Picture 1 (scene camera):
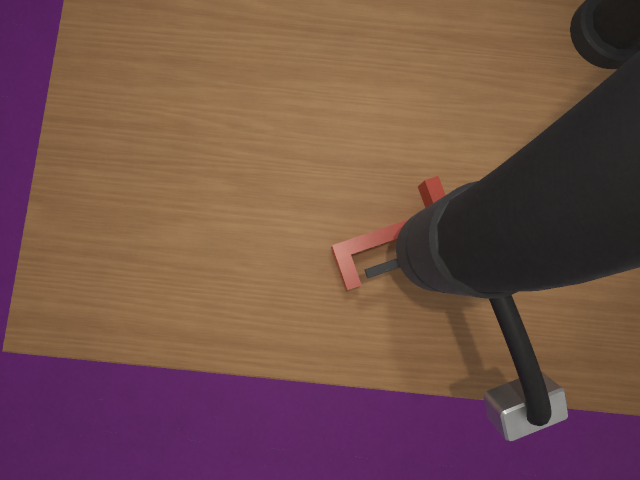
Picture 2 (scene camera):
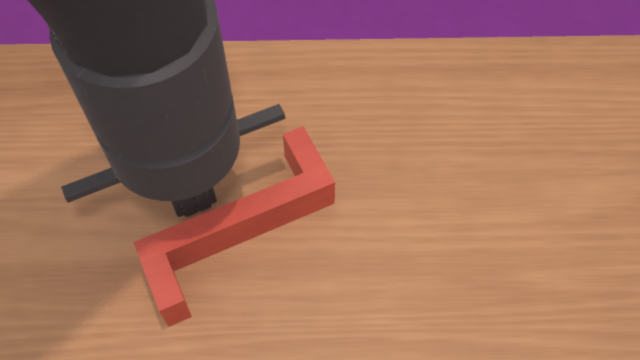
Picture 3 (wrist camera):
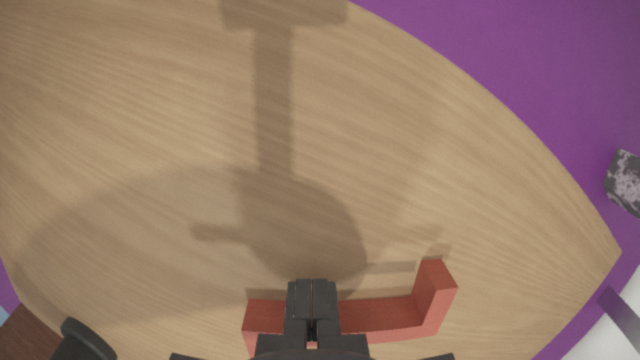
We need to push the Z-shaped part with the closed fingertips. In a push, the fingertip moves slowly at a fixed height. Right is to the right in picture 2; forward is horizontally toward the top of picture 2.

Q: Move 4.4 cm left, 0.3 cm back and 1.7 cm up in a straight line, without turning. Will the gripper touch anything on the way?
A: No.
